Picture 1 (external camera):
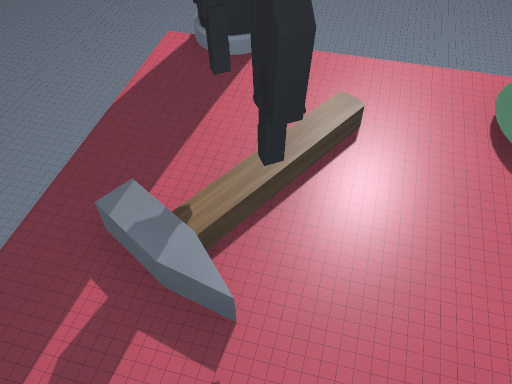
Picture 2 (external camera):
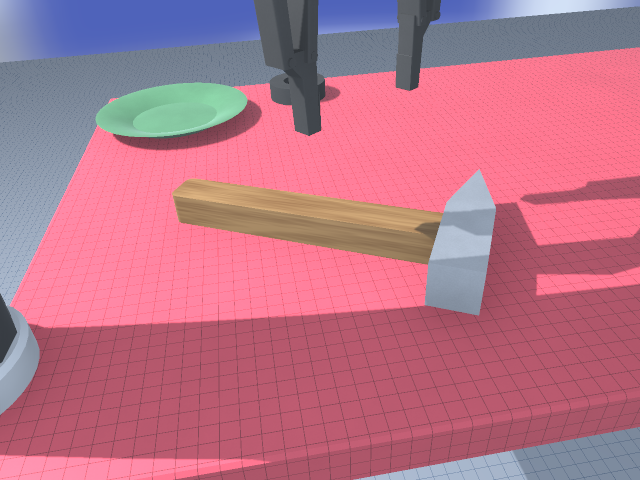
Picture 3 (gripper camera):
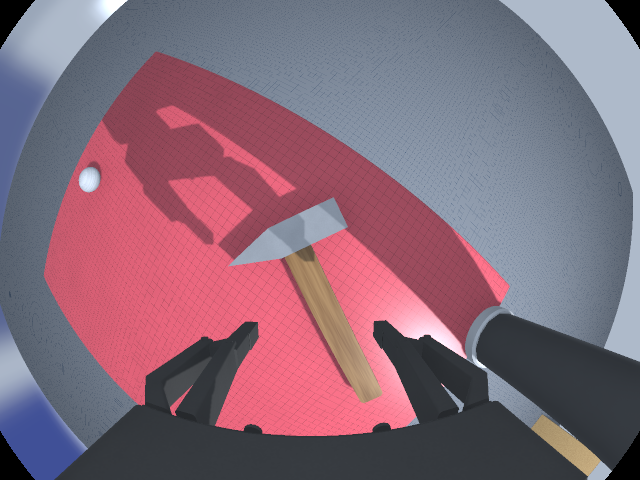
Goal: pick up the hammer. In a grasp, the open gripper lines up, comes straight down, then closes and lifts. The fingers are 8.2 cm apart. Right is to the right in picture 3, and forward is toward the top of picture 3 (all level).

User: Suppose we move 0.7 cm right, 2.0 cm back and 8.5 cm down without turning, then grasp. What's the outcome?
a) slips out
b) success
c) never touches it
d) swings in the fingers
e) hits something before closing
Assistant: d

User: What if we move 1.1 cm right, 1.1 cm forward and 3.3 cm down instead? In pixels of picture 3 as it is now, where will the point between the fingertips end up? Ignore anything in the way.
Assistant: (328, 304)
